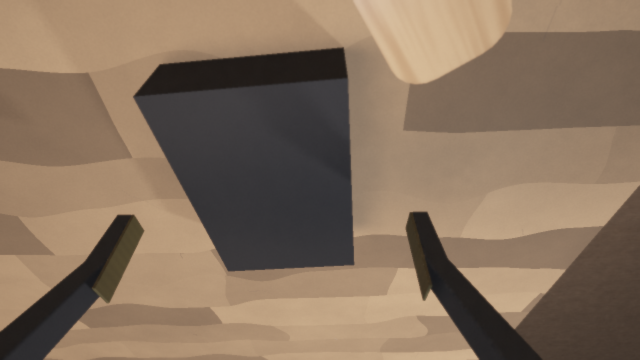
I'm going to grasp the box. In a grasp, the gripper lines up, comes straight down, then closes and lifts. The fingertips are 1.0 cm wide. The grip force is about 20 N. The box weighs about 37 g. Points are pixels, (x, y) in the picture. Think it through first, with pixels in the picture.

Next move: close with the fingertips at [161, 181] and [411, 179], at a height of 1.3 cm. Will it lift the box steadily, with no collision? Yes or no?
Way in: clear.
The fingers overlap it by 1.0 cm from their tips.
Width at the pads: 6.4 cm
Once gripped, the pads press on it head-on.
Weight: about 37 g
Center of mass: [274, 182], 0.3 cm horizontally from the middle of where it's gripped
The pads can hold that.
Answer: Yes
